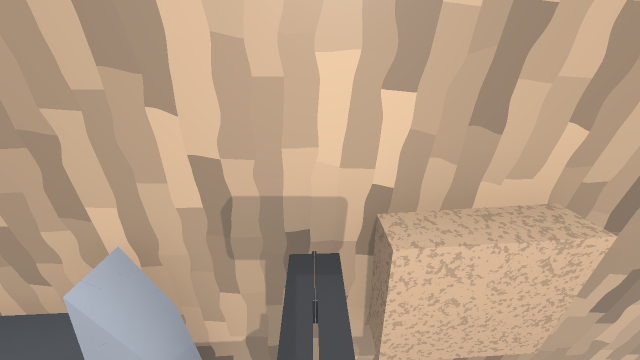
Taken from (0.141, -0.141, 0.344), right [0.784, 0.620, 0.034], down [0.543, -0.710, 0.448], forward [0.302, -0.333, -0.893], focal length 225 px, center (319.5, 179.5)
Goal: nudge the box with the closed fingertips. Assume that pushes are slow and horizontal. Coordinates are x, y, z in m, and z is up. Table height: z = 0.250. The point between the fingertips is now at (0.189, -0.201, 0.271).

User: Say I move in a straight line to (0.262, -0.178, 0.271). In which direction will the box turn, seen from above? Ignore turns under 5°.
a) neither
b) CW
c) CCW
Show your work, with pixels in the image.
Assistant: The push goes from (314, 261) to (457, 297).
In the image, it goes mostly right.
The center of mass is at (462, 288). Projected to the push's height, it's at (471, 302).
The push's line passes through the center of mass.
Pushing right, through the center of mass, slides it with almost no turn.
Answer: a

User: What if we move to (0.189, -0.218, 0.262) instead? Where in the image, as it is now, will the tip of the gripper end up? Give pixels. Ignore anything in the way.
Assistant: (294, 268)

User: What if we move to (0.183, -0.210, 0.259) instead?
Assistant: (293, 248)

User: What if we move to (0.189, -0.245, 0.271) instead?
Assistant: (261, 312)

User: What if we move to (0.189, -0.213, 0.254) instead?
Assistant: (300, 250)
